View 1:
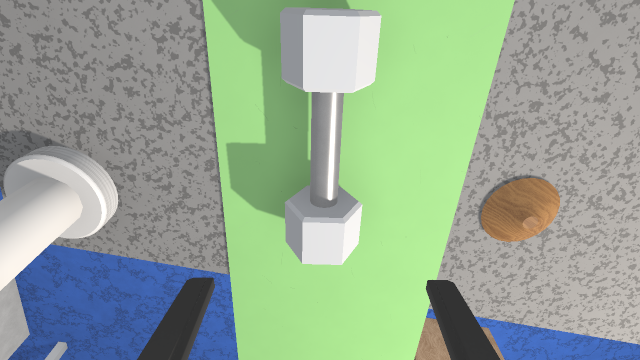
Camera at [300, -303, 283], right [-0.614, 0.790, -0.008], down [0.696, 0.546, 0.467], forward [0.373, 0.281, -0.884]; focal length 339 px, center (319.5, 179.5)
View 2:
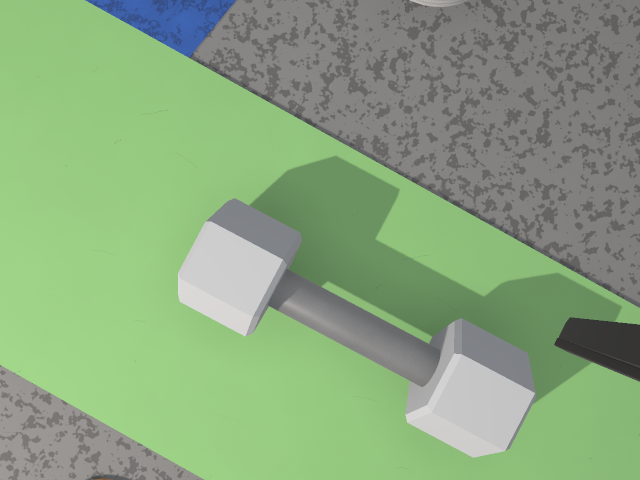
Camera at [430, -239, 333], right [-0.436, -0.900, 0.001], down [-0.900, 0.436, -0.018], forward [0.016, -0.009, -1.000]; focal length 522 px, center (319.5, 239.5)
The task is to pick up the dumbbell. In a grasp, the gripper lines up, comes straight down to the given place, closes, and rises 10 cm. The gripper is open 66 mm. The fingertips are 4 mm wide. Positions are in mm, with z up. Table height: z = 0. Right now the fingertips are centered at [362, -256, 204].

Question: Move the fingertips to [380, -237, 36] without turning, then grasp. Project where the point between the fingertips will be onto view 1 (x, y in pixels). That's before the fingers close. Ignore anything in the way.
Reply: [326, 149]

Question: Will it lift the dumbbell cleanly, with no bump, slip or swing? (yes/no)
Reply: no

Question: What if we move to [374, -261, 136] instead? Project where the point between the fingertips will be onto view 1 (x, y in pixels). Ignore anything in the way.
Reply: [297, 190]

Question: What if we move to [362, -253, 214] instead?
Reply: [328, 312]

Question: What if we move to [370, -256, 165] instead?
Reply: [310, 224]

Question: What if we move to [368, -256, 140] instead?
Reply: [313, 193]

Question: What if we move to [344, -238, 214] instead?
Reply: [408, 299]

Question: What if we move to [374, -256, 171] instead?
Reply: [302, 241]
